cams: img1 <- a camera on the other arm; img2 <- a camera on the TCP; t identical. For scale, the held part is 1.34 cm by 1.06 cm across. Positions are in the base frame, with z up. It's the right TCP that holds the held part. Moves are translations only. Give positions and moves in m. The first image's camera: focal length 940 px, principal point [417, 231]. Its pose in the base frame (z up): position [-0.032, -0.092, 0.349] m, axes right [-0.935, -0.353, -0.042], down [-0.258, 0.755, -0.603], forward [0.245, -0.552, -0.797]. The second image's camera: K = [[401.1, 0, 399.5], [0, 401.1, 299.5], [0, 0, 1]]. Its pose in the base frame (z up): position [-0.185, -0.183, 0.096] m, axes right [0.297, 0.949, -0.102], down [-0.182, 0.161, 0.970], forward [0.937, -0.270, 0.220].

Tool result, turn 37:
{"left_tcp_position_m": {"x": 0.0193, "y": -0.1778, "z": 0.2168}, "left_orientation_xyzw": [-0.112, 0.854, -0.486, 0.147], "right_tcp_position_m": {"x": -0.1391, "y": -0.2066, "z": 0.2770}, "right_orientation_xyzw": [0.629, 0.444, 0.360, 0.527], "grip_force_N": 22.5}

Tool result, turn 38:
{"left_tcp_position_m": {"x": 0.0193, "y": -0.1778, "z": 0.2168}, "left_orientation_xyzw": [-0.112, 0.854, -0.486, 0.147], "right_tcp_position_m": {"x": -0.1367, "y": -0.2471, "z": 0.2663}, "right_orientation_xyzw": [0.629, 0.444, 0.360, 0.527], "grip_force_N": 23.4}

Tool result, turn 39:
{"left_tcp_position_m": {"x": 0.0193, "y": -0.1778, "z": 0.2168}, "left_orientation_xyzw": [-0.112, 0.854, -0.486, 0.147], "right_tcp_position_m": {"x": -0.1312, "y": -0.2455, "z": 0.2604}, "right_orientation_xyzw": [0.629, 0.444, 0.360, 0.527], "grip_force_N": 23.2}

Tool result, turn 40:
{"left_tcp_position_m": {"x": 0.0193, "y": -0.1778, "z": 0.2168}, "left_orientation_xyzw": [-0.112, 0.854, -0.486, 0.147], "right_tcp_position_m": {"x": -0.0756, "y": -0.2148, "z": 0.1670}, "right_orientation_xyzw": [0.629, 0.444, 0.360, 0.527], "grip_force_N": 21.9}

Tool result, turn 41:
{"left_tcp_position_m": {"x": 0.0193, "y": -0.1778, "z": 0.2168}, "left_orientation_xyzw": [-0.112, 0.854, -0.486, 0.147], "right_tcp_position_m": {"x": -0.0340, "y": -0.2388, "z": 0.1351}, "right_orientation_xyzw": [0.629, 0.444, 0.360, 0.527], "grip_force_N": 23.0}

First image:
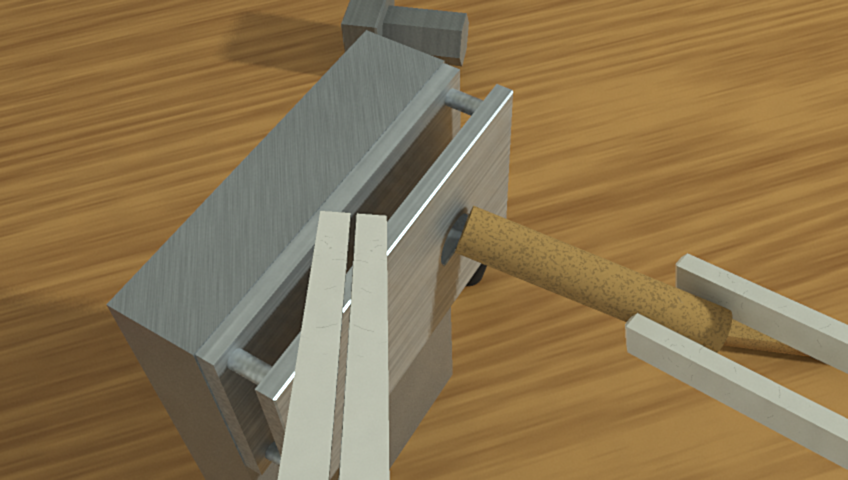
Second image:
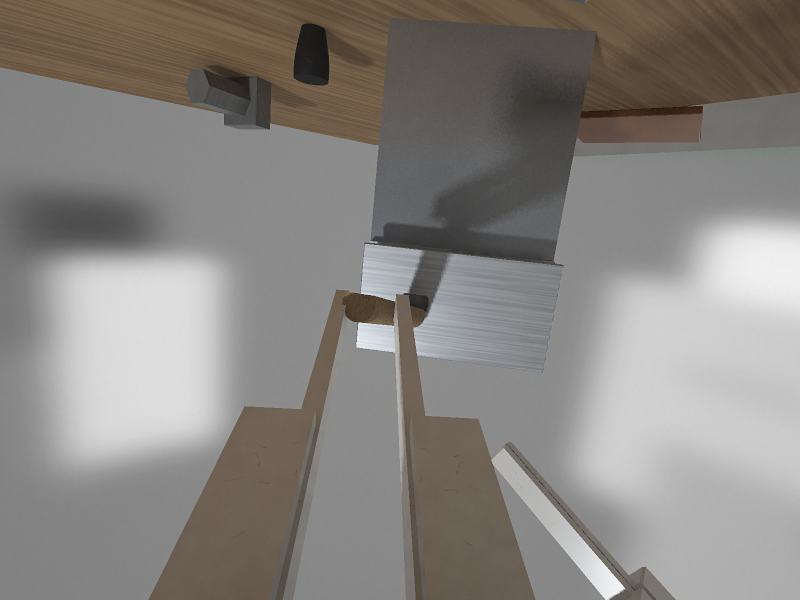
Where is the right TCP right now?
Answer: {"x": -0.0340, "y": -0.2388, "z": 0.1351}
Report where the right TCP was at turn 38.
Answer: {"x": -0.1367, "y": -0.2471, "z": 0.2663}
